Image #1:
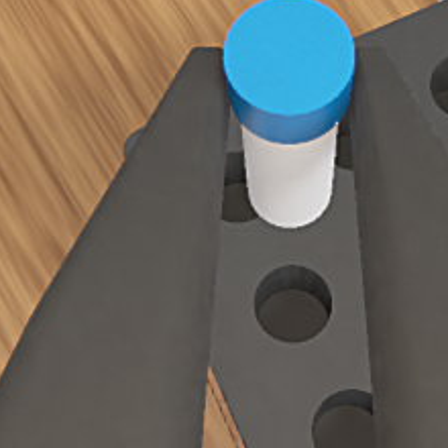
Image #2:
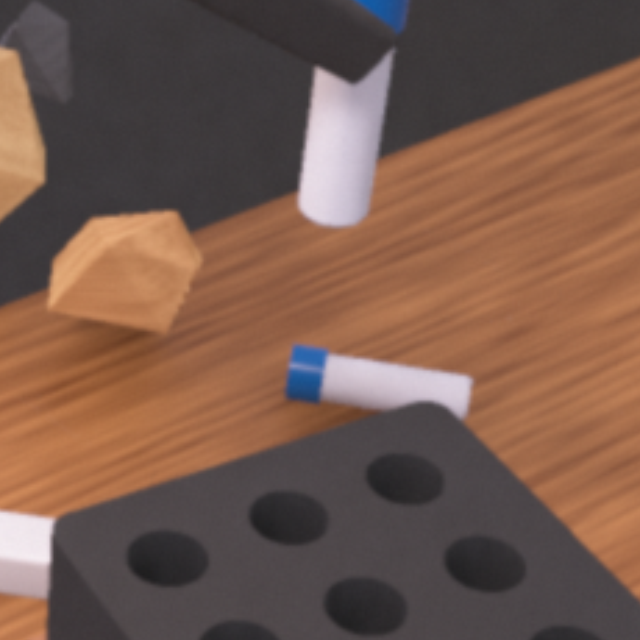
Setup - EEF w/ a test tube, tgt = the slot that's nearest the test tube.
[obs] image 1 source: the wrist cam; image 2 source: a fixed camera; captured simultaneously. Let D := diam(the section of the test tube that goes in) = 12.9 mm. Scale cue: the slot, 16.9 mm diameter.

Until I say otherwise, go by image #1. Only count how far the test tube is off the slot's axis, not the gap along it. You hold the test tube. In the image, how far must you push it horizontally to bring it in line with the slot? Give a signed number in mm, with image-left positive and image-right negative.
-0.7 mm
